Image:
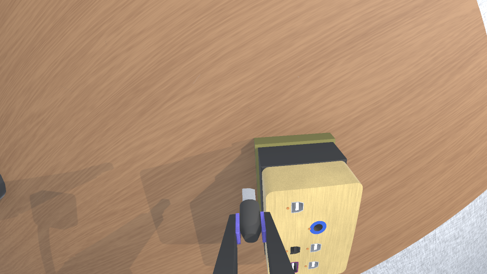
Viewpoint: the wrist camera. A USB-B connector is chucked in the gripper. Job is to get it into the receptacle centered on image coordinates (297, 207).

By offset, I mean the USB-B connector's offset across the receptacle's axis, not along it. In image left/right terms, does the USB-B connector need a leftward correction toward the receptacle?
No

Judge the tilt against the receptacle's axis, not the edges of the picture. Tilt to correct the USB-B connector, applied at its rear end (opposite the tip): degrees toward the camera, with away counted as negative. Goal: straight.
5°

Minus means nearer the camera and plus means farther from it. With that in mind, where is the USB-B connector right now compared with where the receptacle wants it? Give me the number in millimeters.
-29 mm

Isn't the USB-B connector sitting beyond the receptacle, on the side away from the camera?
No
